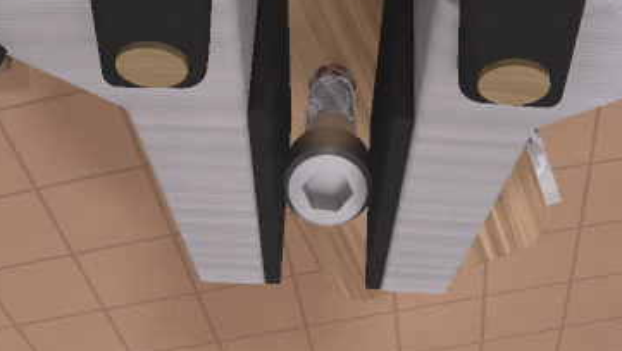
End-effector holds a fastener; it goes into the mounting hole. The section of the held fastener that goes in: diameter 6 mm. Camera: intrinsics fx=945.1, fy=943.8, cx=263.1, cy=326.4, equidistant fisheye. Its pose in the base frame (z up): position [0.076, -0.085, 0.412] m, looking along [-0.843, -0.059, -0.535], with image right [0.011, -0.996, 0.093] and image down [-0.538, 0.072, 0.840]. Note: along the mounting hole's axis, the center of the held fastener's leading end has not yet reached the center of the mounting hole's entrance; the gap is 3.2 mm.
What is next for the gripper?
It's lined up and straight, so guide it straight in.
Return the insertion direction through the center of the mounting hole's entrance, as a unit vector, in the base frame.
[-0.36, -0.17, -0.92]
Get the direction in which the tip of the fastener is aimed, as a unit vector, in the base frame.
[-0.37, -0.17, -0.91]
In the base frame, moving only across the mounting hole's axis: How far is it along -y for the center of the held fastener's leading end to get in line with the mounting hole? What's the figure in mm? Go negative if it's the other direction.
0
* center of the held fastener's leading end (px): (331, 95)
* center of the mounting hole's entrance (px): (332, 86)
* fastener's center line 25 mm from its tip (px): (327, 183)
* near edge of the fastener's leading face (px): (332, 74)
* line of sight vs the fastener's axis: 22°
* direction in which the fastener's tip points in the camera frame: [0.08, -0.58, 0.81]
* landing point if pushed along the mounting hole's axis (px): (332, 86)
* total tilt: 0°
